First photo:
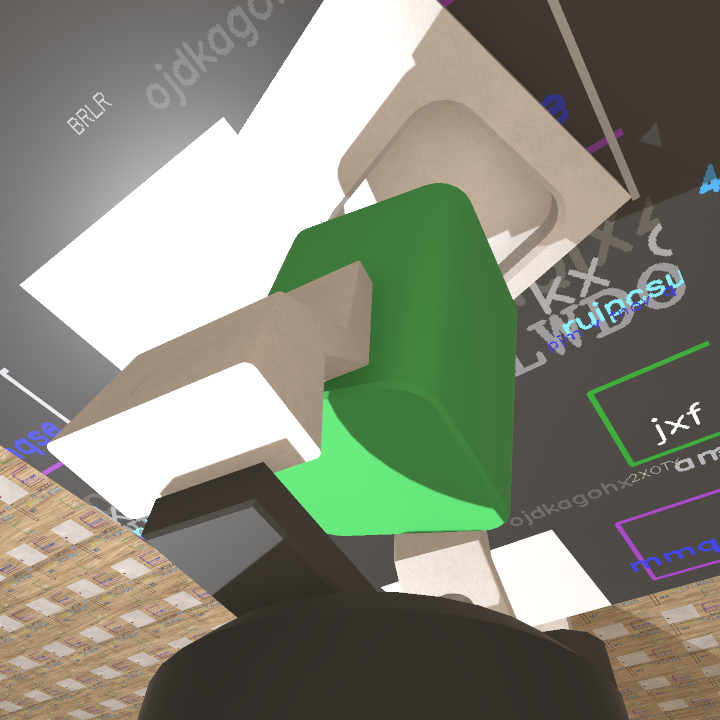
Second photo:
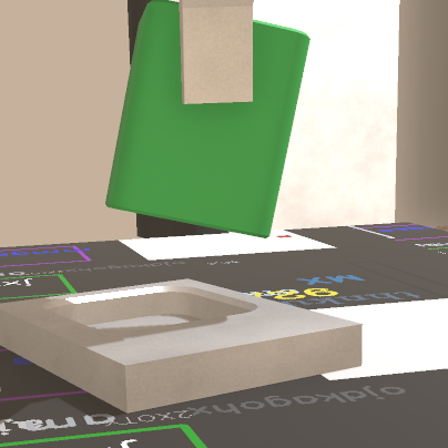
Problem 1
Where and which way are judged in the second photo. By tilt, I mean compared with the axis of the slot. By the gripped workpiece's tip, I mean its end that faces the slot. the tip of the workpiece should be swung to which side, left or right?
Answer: right
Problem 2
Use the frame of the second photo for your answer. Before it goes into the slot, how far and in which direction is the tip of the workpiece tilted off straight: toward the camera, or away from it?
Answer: 6° toward the camera
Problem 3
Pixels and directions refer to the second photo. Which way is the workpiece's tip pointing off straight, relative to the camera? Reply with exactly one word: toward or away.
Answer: toward
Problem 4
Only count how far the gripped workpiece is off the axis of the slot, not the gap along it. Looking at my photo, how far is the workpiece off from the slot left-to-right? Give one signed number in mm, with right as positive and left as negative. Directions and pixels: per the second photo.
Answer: +13 mm
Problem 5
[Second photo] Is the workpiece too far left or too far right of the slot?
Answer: right
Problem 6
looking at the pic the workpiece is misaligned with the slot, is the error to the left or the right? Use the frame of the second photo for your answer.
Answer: to the right
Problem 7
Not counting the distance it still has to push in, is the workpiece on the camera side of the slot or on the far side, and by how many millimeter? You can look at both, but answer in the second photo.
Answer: On the camera side, 1 mm.
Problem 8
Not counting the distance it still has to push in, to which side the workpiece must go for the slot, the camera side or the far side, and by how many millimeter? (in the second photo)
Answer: To the far side, 1 mm.
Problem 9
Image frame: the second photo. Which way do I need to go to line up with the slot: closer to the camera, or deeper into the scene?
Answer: Deeper into the scene.
